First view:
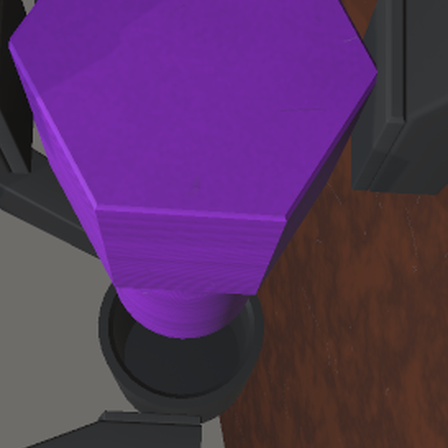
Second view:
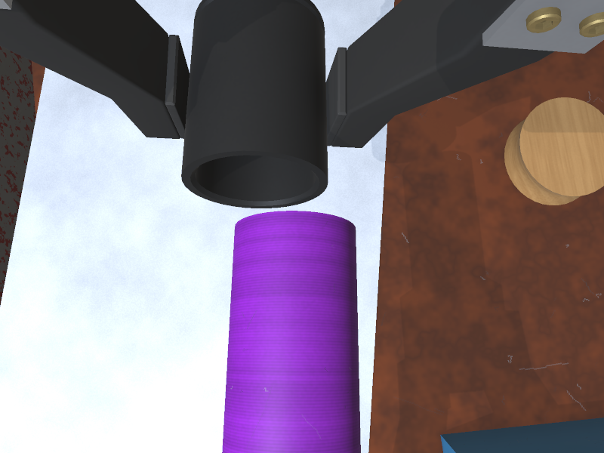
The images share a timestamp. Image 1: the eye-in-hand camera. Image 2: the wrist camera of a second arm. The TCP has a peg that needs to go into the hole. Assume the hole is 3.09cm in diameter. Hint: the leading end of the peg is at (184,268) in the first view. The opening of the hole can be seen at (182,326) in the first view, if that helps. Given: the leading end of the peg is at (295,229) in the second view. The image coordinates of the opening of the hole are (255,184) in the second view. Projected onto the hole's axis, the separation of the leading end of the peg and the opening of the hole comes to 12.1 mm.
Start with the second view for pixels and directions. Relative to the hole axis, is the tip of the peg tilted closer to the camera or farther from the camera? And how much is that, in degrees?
closer, 0.9°
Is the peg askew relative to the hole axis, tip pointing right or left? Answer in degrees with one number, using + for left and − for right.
-0.8
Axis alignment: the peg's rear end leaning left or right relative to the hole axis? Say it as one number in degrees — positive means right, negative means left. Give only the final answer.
-0.8
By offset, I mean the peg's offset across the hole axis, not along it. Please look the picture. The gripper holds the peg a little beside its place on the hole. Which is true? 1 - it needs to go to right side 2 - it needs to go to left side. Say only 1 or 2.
2
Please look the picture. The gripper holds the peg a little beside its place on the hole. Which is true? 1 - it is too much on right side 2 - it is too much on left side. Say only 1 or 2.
1
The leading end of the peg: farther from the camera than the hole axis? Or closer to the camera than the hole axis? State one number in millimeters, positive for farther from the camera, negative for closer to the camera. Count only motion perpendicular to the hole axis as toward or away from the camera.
1
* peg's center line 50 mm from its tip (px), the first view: (189,198)
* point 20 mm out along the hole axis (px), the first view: (181,308)
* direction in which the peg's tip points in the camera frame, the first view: [-0.13, 0.13, 0.98]
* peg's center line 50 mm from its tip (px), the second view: (291,445)
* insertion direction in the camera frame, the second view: [0.00, -0.96, 0.29]
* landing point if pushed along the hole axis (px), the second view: (295,185)
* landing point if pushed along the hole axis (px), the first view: (184,281)
